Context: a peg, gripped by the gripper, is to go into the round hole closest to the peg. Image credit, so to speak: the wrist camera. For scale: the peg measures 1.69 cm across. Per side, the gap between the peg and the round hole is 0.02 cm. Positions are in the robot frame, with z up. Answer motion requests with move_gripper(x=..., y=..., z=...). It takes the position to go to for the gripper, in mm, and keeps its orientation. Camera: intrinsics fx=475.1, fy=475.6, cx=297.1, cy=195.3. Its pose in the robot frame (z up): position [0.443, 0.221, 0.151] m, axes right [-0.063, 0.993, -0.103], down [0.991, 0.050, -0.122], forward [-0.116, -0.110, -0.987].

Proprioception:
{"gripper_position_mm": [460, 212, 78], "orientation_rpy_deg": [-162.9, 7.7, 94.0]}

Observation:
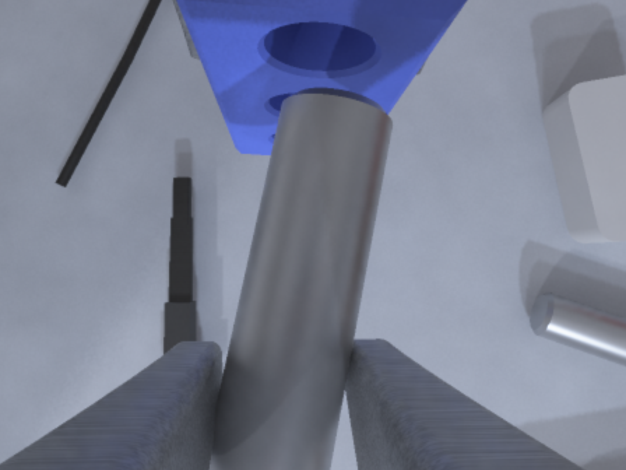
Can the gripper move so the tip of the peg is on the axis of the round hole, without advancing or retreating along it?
move_gripper(x=460, y=209, z=78)
